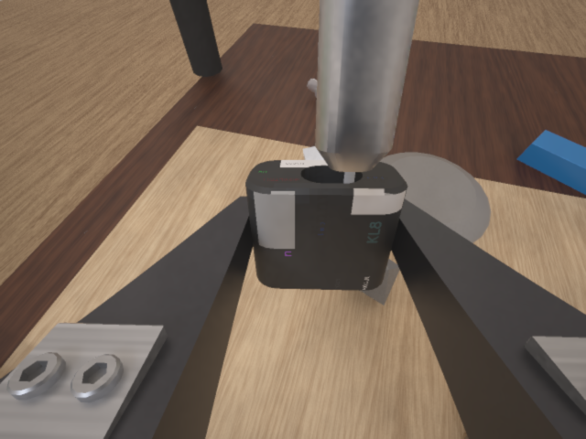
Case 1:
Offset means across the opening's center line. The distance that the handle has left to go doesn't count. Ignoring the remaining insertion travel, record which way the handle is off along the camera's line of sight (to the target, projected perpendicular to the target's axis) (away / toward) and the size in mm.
Toward, 21 mm
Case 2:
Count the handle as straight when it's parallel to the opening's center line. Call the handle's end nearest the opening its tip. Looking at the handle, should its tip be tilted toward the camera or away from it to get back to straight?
away
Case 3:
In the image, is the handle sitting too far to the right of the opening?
Yes
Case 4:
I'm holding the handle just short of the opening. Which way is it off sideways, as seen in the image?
Right.
